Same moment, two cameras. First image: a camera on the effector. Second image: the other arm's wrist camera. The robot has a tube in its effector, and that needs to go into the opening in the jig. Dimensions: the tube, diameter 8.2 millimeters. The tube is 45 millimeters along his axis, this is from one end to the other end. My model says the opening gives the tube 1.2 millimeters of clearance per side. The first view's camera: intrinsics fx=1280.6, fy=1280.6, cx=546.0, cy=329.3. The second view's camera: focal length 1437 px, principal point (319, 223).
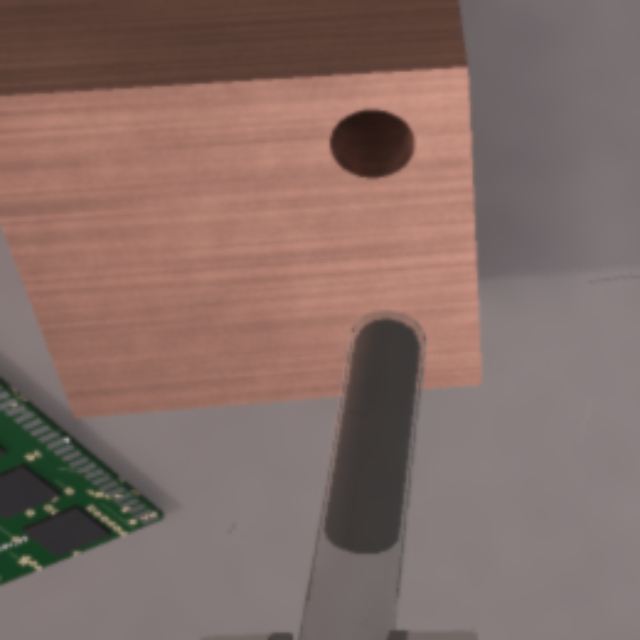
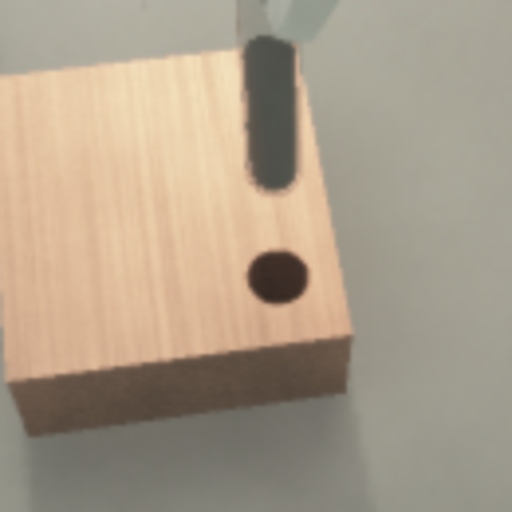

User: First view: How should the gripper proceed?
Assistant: Swing the tube's tail end 7° right, pivoting on its tip. Shift the tube 1.0 mm left and 0.9 mm closer to the camera. Then slide it straight in.
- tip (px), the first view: (389, 334)
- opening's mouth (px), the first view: (372, 144)
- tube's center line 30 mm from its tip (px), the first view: (356, 570)
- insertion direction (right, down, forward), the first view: [-0.12, -0.70, 0.70]
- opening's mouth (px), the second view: (278, 276)
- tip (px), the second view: (273, 177)
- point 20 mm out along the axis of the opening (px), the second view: (278, 216)
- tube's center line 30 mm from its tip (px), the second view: (268, 30)
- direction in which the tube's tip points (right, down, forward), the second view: [0.00, 0.61, 0.79]
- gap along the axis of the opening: 32.9 mm
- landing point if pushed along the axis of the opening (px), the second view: (273, 282)
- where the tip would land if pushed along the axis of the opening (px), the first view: (380, 150)
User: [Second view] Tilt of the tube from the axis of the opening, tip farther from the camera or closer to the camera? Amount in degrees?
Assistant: closer, 7°
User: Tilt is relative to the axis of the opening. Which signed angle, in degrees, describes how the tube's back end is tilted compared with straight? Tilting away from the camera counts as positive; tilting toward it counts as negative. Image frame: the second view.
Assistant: +7°
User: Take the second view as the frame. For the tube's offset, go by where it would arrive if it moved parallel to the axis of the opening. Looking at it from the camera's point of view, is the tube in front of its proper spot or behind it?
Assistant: front
